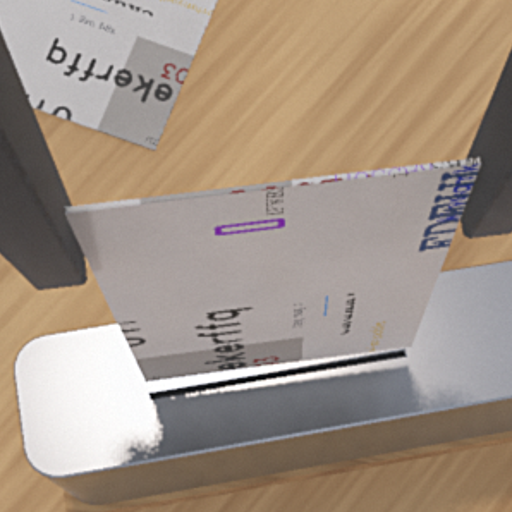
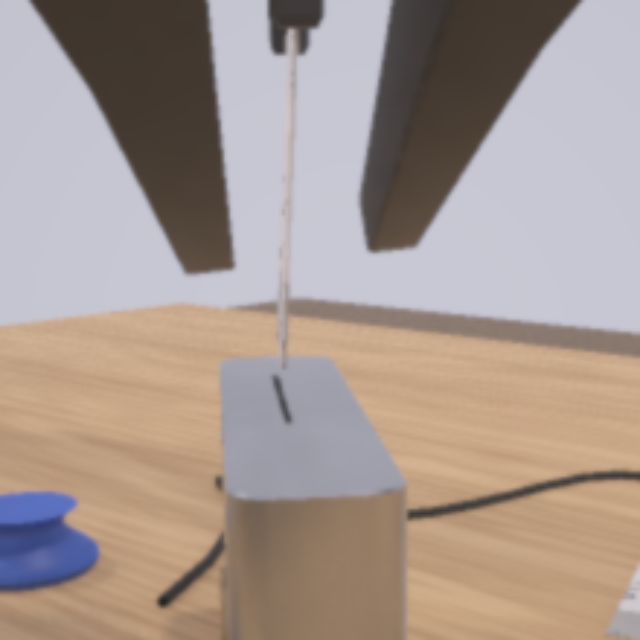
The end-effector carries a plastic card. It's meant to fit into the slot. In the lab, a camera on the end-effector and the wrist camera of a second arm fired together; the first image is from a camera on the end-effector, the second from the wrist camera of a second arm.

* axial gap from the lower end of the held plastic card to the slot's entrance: 10.4 mm
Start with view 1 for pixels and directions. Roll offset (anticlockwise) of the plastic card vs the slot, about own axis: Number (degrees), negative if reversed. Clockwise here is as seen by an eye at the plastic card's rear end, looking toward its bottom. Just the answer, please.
-2
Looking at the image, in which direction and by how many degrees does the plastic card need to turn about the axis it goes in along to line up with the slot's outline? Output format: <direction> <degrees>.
counterclockwise 2
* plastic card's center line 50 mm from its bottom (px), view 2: (289, 125)
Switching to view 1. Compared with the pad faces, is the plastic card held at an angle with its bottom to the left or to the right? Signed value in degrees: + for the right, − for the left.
1
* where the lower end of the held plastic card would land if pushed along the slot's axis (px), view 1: (278, 373)
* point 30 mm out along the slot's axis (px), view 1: (283, 340)
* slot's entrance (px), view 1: (279, 374)
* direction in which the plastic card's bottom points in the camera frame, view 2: [-0.05, 0.99, 0.14]
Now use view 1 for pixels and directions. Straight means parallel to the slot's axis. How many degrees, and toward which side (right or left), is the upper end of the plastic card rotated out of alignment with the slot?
2° to the left
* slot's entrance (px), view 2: (281, 396)
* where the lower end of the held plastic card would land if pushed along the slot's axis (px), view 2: (282, 396)
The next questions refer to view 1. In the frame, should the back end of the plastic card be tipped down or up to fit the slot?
down
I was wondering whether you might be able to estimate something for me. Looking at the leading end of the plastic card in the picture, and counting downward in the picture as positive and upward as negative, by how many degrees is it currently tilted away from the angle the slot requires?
+3°
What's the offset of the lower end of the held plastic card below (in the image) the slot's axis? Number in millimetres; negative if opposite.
-0.1
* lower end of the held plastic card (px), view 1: (279, 362)
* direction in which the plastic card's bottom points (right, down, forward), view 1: [-0.06, 0.28, 0.96]
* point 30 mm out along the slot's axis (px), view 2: (278, 264)
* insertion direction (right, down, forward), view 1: [-0.09, 0.23, 0.97]
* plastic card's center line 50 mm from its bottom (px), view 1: (278, 278)
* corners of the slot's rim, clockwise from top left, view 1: (153, 392), (400, 350), (402, 356), (154, 398)
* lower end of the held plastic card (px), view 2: (281, 351)
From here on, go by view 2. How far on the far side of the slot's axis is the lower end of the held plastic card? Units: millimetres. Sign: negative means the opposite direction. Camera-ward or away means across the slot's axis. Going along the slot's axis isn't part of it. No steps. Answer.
0.2
